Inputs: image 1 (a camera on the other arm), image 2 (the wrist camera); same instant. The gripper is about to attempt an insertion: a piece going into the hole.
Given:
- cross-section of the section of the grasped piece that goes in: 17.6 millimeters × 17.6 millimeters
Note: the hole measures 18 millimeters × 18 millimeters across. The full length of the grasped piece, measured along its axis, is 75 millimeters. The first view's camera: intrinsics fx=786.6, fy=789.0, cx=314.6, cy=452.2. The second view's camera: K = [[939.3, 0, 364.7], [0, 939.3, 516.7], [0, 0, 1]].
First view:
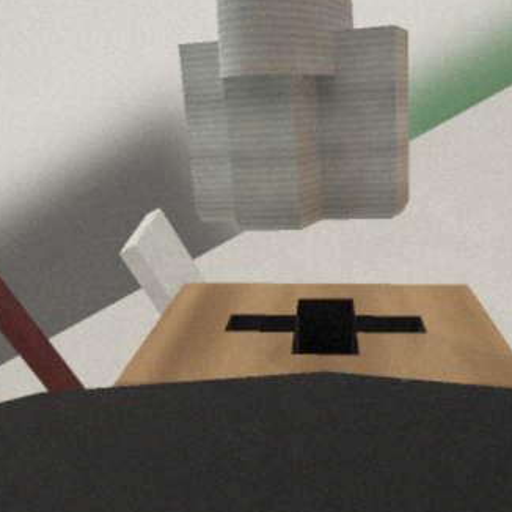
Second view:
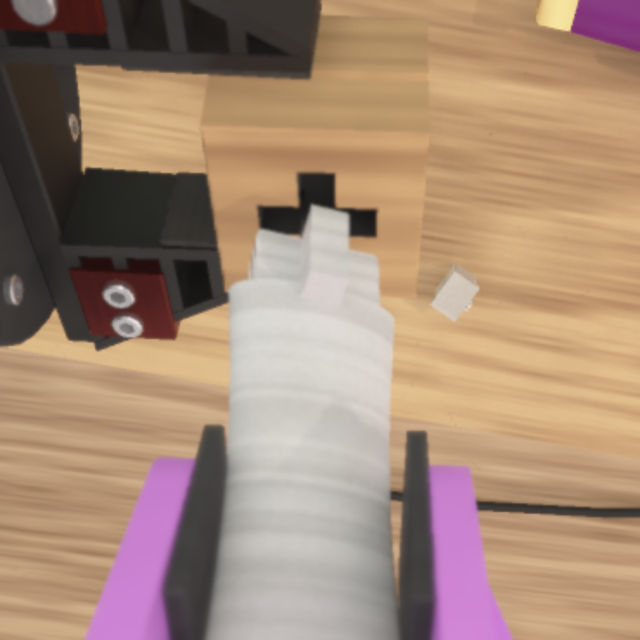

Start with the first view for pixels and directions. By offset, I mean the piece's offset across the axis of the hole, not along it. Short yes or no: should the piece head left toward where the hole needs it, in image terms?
No

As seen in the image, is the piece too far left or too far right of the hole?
Too far left

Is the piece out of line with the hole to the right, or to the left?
left

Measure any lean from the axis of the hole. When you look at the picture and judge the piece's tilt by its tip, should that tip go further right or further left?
The tip should go further left.

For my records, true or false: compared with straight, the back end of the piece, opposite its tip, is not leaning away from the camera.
False
